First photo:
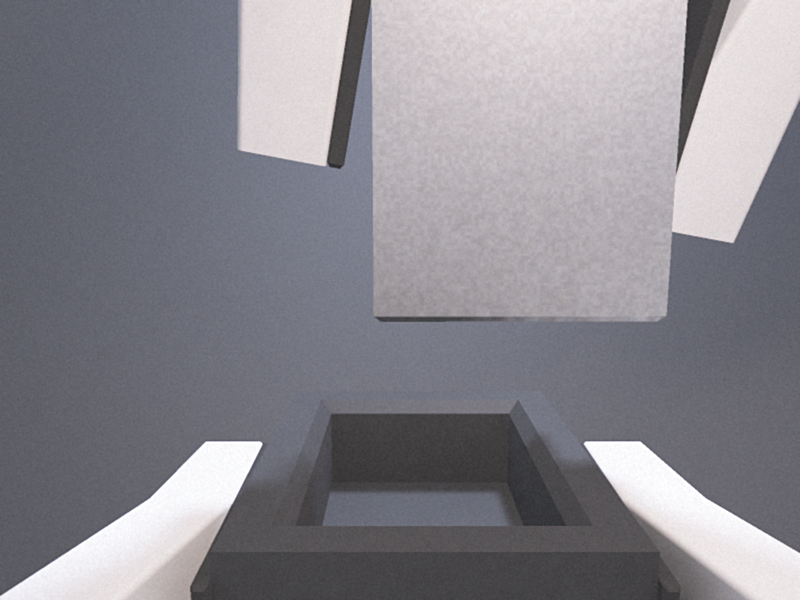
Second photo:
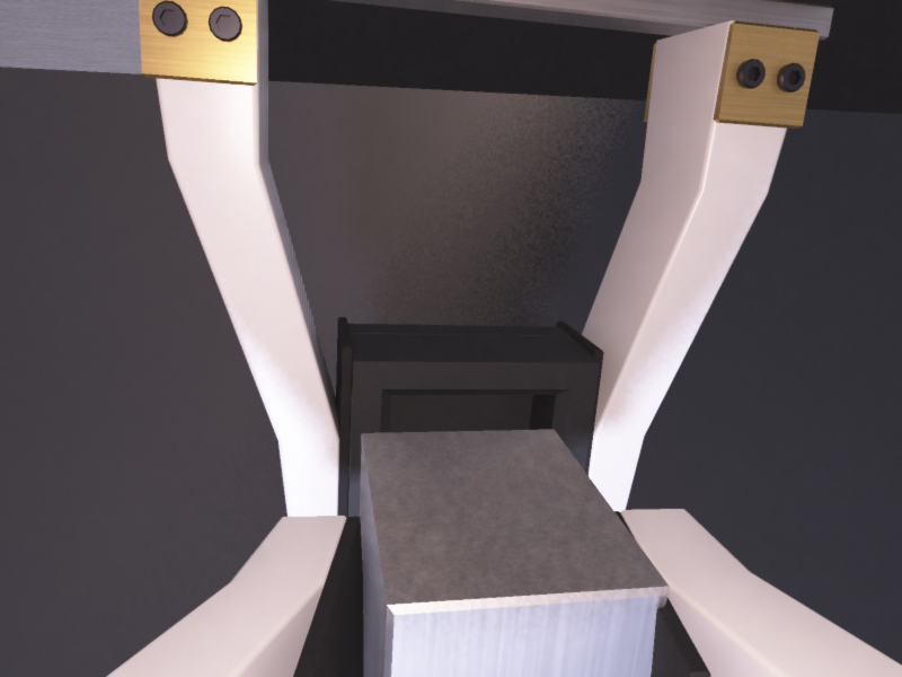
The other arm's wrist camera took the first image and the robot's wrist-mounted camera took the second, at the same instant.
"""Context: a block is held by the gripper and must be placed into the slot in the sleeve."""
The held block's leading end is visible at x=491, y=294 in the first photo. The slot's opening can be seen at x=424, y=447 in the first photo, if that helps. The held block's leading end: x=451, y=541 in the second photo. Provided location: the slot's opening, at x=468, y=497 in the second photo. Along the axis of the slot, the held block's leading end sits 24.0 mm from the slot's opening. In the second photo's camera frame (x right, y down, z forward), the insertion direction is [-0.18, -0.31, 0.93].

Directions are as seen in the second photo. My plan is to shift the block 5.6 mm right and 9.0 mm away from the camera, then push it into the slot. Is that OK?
Yes. It's already straight, so go ahead.
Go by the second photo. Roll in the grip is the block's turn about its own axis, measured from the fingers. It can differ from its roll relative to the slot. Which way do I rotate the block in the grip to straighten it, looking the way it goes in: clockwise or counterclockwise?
counterclockwise
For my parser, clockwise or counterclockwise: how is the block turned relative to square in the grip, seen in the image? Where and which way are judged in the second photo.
clockwise
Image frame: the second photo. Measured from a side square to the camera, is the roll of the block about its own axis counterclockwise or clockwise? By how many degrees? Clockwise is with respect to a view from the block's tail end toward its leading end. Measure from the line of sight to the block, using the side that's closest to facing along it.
Clockwise, 19 degrees
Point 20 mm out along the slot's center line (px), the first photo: x=425, y=315
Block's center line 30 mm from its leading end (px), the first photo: x=496, y=59
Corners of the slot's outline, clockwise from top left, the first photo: x=331, y=402, x=509, y=402, x=571, y=517, x=292, y=517
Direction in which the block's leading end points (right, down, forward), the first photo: [0.00, 0.99, 0.16]
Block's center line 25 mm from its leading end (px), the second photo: x=486, y=652
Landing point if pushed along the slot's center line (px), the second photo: x=428, y=469
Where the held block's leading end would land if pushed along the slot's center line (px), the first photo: x=487, y=465
